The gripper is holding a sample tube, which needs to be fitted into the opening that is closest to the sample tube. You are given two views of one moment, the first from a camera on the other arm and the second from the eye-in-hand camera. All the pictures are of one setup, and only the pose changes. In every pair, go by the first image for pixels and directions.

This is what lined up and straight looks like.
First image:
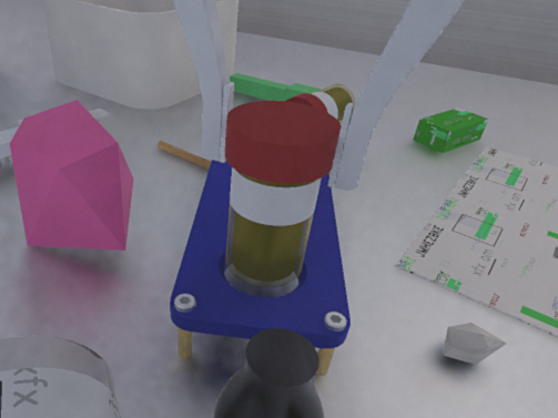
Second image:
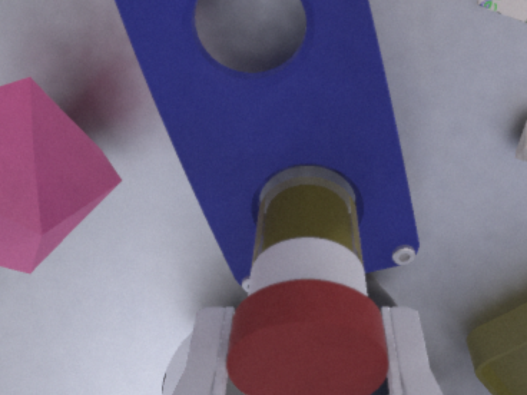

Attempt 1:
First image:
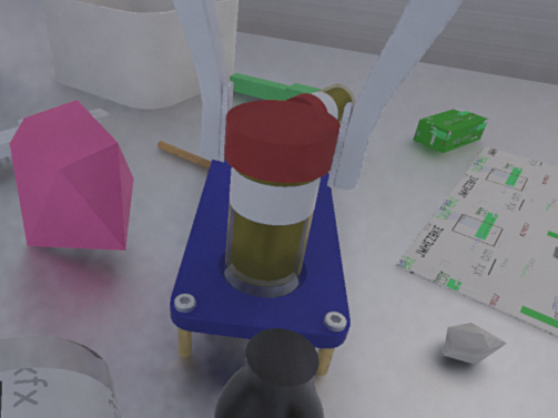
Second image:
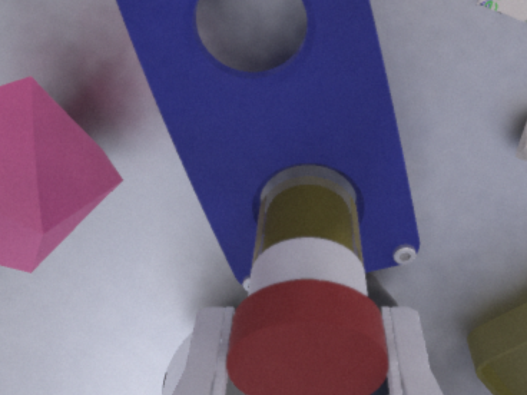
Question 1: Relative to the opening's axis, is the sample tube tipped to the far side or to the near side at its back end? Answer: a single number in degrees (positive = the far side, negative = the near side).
0.0
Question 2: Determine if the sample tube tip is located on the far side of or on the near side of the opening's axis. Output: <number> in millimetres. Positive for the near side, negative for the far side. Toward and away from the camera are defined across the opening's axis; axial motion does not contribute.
0.0
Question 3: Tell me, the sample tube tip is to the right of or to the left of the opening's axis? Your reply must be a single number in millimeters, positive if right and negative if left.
-0.1
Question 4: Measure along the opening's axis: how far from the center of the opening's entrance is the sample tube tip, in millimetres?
1.9 mm

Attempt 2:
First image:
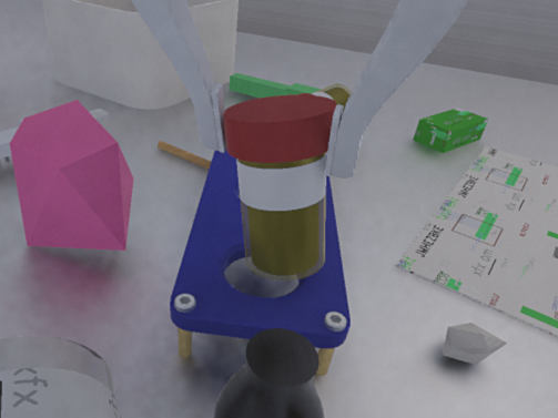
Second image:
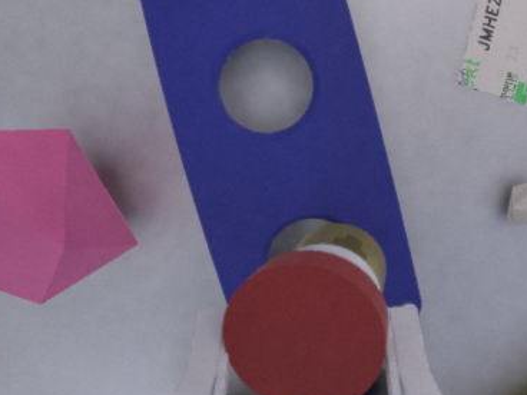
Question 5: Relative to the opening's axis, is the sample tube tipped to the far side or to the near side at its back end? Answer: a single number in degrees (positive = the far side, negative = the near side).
6.5
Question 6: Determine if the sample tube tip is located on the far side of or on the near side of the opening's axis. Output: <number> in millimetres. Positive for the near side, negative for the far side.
0.7
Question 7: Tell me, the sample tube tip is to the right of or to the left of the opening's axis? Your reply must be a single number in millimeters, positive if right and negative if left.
7.5
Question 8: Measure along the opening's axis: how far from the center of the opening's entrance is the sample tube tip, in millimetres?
4.8 mm
